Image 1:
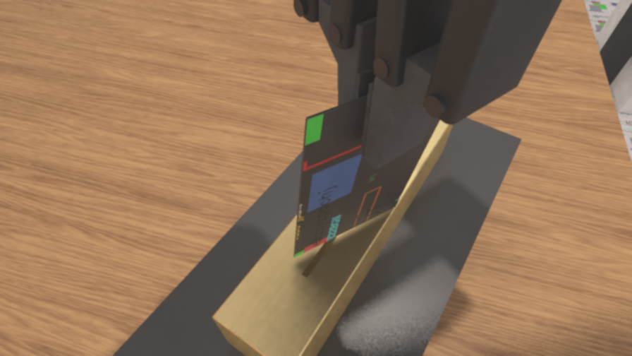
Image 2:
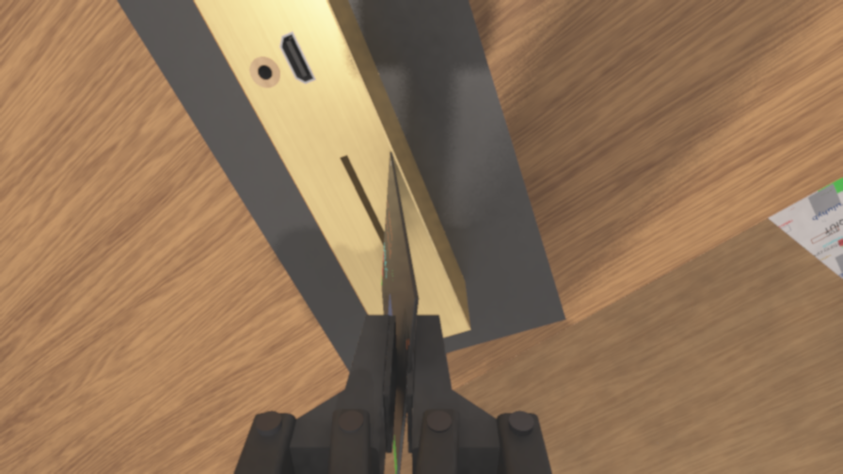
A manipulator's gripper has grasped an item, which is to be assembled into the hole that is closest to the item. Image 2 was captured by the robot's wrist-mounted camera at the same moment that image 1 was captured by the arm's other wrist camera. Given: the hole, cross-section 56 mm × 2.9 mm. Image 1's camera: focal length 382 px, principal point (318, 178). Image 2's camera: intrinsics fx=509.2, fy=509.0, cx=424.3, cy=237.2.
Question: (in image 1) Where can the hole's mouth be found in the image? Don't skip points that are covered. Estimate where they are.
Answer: (339, 227)

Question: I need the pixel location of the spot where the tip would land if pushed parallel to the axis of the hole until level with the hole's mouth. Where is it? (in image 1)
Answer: (346, 232)

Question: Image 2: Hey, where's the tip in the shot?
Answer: (386, 222)

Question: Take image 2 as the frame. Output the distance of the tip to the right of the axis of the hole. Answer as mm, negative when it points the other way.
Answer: 3.7

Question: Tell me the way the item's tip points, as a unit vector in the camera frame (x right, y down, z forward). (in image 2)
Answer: [-0.12, -0.48, 0.87]

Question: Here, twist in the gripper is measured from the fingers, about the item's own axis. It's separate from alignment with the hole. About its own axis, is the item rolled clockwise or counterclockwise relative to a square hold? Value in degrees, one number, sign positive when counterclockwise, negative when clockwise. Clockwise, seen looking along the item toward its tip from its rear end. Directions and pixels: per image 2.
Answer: -5.4

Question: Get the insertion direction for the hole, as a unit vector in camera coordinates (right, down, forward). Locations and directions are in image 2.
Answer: [0.00, -0.51, 0.86]

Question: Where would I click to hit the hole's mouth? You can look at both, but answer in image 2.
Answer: (375, 222)

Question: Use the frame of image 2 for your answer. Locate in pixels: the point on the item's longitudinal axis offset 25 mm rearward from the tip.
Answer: (390, 257)

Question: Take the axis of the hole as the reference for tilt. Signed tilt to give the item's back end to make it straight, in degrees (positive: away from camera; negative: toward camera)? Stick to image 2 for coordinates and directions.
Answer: +2.7°

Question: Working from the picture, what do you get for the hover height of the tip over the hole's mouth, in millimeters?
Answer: 2.0

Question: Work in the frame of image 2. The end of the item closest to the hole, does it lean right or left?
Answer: It leans left.

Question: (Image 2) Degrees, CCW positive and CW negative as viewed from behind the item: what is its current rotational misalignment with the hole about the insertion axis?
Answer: -26.3°

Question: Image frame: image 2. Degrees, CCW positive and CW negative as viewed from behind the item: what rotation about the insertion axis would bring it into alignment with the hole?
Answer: 26.3°

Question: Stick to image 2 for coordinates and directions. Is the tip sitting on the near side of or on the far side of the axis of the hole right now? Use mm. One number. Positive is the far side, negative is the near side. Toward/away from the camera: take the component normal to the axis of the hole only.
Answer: -2.0

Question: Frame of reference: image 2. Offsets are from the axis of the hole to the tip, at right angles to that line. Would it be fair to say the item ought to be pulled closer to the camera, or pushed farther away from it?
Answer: pushed

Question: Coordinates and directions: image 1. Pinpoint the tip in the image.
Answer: (346, 230)

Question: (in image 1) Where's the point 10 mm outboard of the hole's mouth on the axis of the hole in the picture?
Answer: (339, 216)

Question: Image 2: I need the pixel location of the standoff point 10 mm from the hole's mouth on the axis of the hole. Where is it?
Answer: (373, 236)

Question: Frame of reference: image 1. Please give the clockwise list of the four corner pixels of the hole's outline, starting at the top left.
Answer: (366, 185), (371, 188), (306, 277), (301, 274)

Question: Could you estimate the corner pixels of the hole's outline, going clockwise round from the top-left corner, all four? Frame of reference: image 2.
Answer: (339, 157), (347, 154), (407, 279), (400, 281)

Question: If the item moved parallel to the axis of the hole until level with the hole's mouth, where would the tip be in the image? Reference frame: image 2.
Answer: (386, 219)
